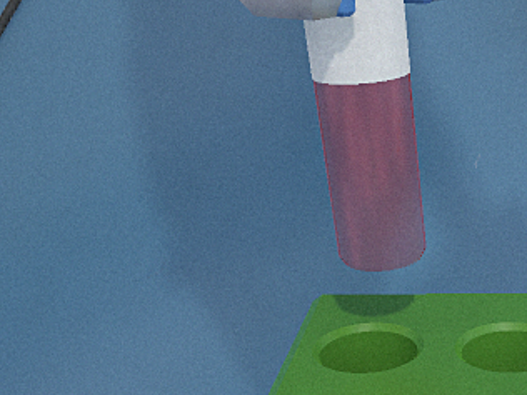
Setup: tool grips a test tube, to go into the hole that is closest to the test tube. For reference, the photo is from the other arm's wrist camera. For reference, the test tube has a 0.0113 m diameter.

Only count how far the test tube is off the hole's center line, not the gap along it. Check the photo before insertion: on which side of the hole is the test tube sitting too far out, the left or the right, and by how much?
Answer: The right, 3 mm

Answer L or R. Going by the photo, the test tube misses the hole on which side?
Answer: R

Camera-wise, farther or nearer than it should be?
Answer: Farther

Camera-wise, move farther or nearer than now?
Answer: Nearer

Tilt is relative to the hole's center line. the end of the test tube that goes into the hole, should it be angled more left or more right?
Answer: left

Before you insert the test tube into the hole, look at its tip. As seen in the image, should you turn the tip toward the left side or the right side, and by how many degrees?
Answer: The left side, 2 degrees
